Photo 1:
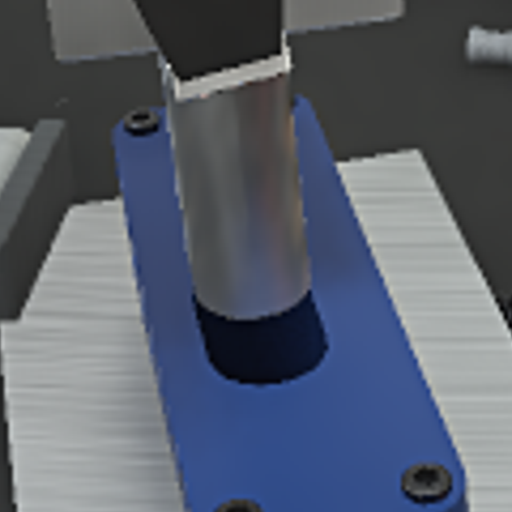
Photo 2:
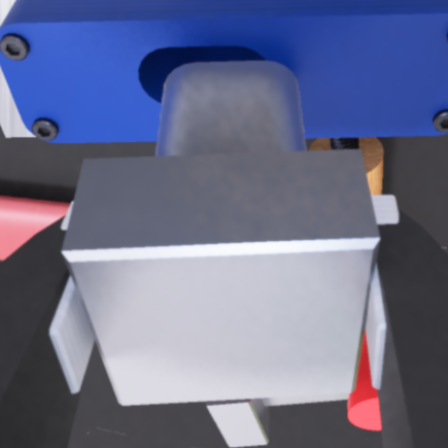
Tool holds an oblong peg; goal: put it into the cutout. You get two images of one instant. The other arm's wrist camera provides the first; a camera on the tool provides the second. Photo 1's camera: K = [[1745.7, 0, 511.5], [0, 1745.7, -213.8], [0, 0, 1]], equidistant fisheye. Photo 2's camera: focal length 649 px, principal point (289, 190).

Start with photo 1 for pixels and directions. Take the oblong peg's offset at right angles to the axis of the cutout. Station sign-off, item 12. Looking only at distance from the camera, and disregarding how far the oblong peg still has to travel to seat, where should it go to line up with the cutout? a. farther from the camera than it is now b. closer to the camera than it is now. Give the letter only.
b

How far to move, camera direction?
6.6 mm toward the camera.

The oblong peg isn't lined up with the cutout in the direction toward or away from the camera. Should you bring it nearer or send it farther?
Nearer

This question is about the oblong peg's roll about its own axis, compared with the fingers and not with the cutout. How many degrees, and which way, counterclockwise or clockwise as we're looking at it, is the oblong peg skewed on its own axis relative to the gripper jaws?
2 degrees clockwise

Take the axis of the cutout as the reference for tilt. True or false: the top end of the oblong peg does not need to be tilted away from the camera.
True

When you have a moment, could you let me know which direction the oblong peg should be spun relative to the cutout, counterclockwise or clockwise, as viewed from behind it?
Counterclockwise
